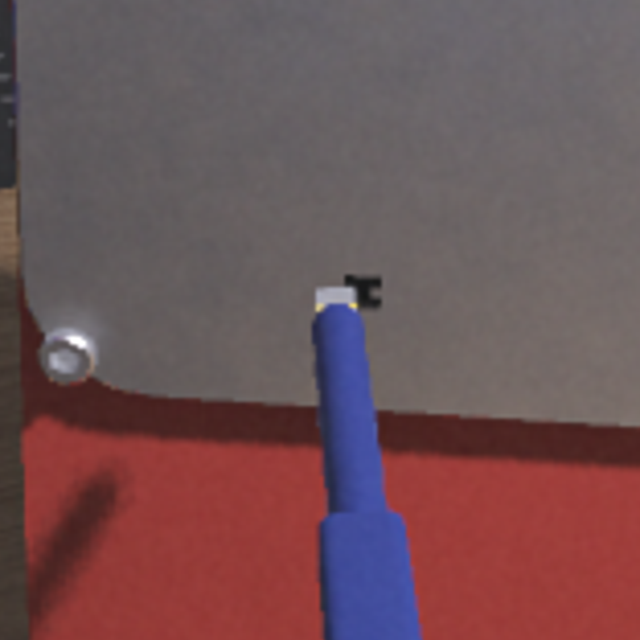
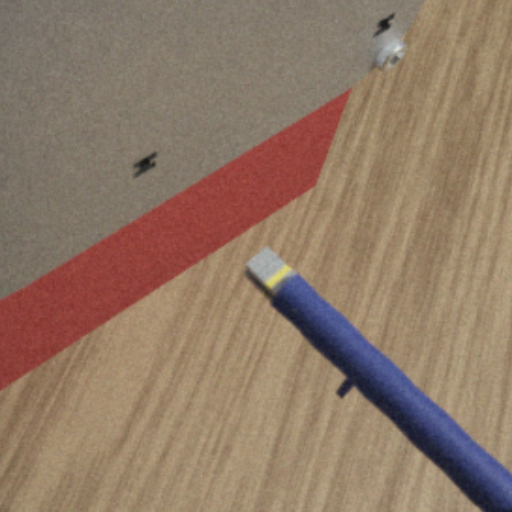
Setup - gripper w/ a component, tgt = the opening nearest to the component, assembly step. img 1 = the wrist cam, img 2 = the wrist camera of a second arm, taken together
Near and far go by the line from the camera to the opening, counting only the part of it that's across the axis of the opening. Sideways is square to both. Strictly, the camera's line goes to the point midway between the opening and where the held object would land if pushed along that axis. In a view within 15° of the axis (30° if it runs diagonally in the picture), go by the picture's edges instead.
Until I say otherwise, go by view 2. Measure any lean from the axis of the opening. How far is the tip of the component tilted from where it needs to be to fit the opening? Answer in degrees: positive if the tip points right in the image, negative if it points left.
-4.7°
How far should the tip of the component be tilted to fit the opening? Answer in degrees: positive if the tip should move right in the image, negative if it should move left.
+4.7°
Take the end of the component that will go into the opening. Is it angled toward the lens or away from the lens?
Toward the lens
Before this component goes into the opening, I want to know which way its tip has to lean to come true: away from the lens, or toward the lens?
Away from the lens
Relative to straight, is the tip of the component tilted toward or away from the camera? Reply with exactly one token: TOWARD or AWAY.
TOWARD
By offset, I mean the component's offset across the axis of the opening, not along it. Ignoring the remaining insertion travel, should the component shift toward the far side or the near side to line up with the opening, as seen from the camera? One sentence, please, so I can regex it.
It should shift toward the far side.
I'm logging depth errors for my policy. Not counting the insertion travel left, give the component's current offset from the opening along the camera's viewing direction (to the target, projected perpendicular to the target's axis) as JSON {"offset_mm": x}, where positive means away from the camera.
{"offset_mm": -12.8}
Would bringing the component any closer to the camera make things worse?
Yes
